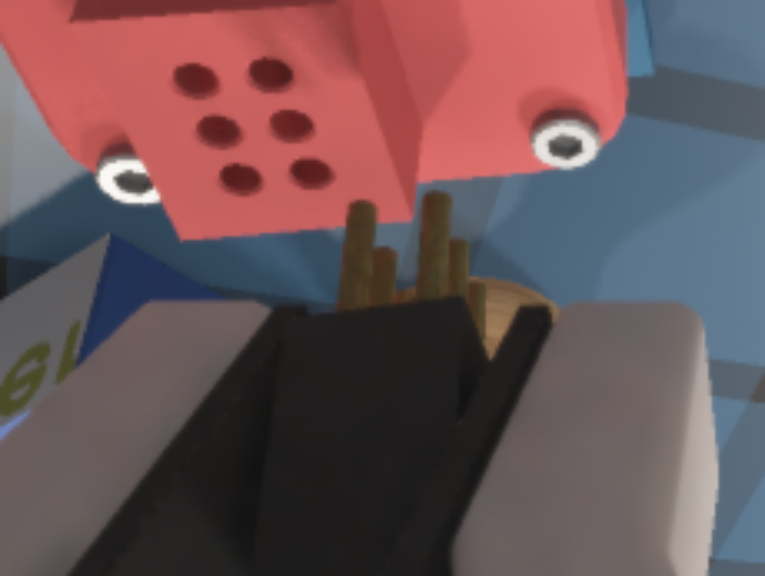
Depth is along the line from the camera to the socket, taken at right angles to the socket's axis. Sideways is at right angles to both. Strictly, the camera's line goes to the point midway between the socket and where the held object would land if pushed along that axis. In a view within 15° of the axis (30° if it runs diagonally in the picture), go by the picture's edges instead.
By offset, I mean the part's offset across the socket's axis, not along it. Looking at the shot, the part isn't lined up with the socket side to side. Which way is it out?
Right
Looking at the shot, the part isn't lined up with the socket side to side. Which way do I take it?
Left
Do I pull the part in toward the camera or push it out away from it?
Pull it in toward the camera, 0.7 mm.
